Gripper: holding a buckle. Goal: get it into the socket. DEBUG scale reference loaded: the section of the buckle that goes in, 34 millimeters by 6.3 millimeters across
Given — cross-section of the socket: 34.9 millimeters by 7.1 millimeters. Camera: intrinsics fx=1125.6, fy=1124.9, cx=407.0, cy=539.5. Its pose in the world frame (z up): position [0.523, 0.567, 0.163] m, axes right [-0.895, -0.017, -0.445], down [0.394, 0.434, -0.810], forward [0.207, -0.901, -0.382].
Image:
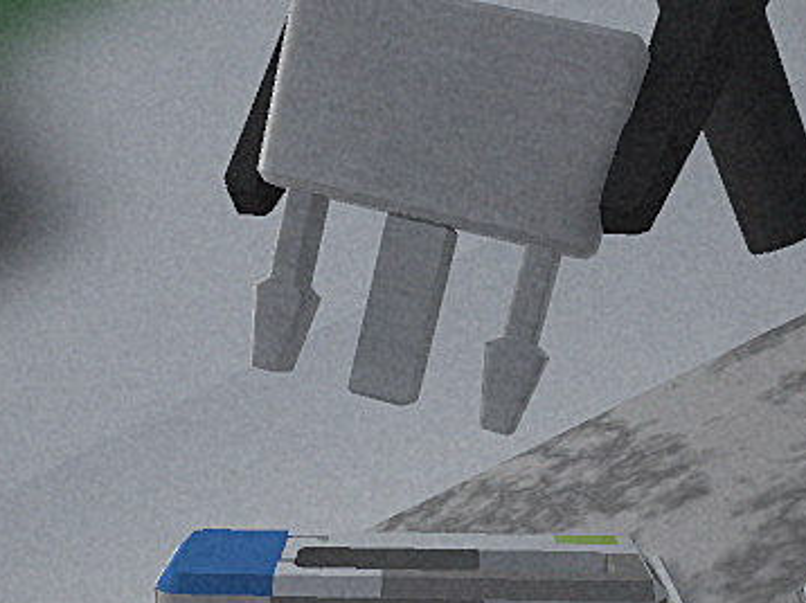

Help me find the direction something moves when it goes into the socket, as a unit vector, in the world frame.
[0.45, 0.13, -0.88]
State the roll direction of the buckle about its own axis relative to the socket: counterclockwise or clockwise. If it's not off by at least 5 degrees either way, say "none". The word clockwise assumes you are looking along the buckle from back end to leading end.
Clockwise
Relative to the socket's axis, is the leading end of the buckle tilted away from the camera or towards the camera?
Towards
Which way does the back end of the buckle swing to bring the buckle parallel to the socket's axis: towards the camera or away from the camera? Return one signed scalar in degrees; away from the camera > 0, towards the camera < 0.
-5
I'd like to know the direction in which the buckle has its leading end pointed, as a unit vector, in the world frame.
[0.63, 0.21, -0.75]
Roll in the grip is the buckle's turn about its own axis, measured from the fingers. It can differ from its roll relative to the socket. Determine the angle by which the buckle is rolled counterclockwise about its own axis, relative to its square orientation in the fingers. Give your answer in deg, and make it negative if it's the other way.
+10
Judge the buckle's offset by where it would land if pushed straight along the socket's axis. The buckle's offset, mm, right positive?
-8 mm
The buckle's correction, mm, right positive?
8 mm
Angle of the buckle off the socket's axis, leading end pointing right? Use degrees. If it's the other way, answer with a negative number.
-13
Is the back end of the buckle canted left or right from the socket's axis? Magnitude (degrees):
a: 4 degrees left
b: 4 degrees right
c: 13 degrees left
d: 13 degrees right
d
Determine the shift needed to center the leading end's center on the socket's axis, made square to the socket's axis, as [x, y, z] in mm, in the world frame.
[-8.0, 8.9, -2.8]
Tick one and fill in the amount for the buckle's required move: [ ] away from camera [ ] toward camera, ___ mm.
Toward camera, 9 mm
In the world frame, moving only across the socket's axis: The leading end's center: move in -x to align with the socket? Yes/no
Yes
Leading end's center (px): (382, 398)
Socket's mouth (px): (453, 559)
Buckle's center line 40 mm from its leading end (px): (469, 29)
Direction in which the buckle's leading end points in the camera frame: [-0.23, 0.95, 0.23]
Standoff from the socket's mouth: 16 mm
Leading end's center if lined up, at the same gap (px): (458, 416)
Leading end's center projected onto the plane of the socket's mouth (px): (381, 533)
